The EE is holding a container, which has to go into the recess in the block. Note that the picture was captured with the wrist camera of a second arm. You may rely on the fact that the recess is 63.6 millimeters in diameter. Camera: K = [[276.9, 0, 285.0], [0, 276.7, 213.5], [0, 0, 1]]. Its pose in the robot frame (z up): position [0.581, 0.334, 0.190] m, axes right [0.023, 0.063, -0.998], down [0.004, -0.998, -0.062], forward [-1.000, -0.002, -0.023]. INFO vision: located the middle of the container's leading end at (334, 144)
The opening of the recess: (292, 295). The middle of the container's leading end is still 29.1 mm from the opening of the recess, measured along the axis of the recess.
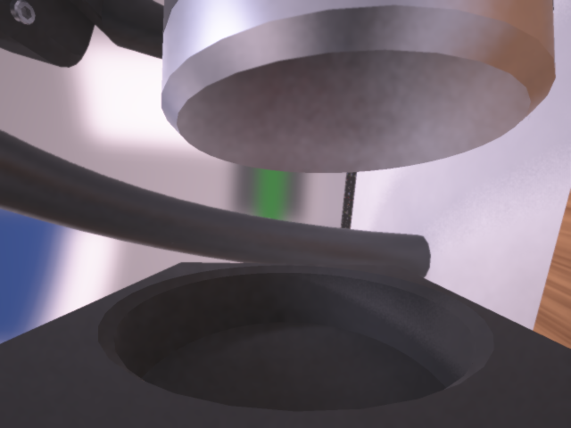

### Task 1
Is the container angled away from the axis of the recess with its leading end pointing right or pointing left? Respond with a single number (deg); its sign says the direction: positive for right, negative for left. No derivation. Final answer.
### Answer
0

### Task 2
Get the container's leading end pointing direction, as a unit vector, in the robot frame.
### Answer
[0.05, -1.00, -0.05]

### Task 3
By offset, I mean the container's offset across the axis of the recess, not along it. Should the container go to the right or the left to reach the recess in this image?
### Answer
The left

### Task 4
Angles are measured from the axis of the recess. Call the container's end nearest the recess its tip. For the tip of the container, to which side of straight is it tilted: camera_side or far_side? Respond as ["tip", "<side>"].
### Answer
["tip", "camera_side"]

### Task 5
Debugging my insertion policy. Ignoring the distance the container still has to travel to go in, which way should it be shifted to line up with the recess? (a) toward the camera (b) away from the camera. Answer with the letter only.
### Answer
b

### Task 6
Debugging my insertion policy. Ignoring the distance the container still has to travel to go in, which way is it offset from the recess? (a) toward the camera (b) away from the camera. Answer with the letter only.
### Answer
a

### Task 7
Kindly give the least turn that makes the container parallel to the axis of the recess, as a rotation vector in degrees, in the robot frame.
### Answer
[0, 0, -3]

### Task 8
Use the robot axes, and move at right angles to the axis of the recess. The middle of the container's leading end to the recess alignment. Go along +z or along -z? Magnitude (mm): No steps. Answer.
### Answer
+z, 6.2 mm

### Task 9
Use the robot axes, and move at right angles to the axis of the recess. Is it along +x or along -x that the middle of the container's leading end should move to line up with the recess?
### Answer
-x

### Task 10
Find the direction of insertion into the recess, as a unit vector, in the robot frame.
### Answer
[0.00, -1.00, -0.05]

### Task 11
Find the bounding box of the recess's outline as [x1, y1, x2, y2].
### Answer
[115, 266, 475, 394]

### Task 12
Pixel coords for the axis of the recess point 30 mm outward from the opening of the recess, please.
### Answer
(294, 152)

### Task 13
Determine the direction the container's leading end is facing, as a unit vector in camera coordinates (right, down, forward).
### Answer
[-0.01, 1.00, -0.05]

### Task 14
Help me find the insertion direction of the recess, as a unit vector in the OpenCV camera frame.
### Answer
[-0.01, 1.00, 0.00]

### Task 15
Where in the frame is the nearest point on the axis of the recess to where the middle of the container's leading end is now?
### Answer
(294, 157)

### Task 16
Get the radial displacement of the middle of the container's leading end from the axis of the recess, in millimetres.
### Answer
12.9 mm
